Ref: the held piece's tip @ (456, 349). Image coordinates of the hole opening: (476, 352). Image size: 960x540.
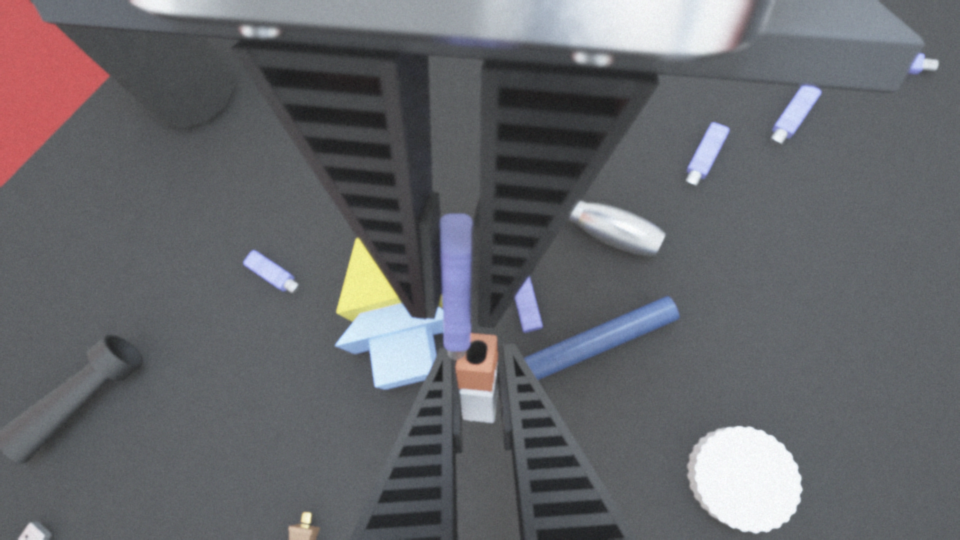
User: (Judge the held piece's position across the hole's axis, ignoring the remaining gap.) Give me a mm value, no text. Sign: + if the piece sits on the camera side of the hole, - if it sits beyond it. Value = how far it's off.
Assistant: -1.2
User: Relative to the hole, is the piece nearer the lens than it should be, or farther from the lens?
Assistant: Farther
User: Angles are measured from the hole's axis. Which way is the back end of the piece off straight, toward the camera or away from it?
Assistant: Toward the camera, by 4°.
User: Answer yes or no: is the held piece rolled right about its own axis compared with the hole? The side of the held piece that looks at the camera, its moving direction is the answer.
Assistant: yes
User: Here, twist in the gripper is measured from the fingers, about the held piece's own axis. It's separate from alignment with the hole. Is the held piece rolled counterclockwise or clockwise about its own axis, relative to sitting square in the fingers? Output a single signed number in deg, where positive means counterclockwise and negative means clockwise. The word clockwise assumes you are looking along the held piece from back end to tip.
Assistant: +13
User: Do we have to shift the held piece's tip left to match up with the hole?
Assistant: no
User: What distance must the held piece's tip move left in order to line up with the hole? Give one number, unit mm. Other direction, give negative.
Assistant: -4.4
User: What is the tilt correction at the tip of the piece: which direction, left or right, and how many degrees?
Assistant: Right, 4°
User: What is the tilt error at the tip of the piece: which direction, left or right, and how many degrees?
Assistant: Left, 4°
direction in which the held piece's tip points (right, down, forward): [-0.04, 0.65, 0.76]
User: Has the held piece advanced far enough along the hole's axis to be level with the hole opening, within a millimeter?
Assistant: yes
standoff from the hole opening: 0.3 mm
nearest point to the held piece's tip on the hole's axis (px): (476, 351)
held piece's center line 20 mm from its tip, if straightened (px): (448, 288)
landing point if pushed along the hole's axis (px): (456, 350)
